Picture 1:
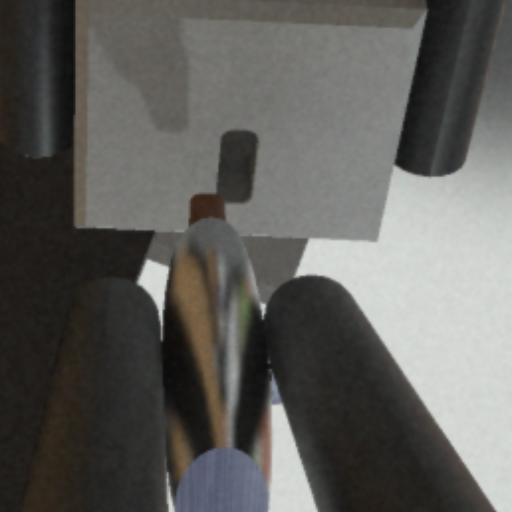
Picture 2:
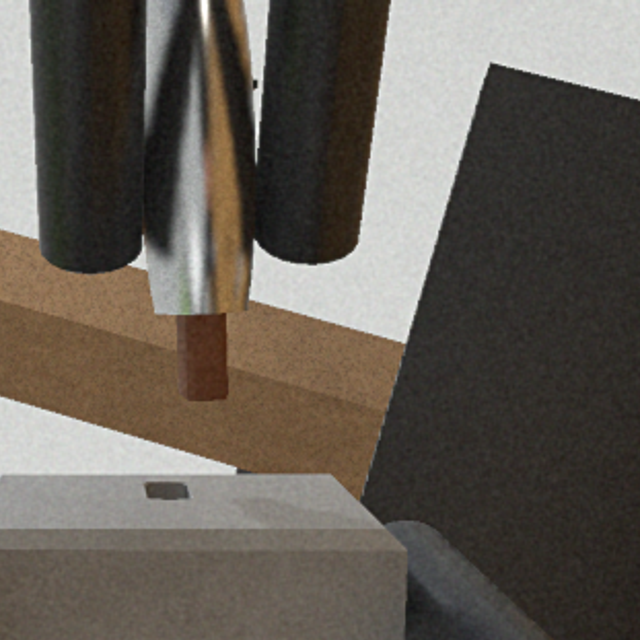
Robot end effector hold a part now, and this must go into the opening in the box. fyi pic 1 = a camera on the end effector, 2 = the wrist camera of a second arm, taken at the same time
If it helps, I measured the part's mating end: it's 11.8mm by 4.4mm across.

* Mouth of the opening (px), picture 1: (236, 168)
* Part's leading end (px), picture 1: (206, 226)
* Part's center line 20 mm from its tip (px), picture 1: (212, 345)
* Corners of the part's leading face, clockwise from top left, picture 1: (190, 193), (224, 192), (221, 258), (189, 259)
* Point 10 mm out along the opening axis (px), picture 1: (237, 219)
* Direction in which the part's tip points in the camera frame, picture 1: [0.02, -0.70, 0.72]
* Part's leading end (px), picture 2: (202, 396)
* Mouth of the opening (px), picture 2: (167, 489)
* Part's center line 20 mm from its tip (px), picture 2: (197, 208)
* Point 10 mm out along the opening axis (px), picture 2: (168, 398)
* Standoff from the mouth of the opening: 10.1 mm
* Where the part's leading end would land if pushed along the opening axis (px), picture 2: (201, 487)
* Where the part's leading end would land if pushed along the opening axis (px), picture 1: (206, 175)

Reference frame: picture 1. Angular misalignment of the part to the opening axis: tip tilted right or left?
Left

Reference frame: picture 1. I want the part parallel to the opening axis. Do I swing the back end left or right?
Left

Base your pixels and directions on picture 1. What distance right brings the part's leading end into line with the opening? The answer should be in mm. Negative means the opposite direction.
3.9

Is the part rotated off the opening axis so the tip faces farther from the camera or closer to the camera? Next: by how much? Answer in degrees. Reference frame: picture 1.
1° closer

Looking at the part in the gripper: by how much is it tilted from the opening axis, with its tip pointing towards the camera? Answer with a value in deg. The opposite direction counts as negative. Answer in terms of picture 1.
1

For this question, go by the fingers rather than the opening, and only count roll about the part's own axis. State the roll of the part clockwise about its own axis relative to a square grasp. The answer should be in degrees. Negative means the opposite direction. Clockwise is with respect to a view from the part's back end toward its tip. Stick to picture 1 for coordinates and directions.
0

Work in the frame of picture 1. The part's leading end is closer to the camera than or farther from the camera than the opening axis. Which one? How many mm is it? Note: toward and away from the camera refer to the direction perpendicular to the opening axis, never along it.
1.1 mm farther

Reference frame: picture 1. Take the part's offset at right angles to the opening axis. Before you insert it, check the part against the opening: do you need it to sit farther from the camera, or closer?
Closer

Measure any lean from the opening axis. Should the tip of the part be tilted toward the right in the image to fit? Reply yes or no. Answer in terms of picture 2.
no

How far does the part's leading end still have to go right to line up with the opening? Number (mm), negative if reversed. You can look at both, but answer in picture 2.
-3.7

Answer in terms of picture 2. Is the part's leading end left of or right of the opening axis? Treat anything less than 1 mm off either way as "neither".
Right
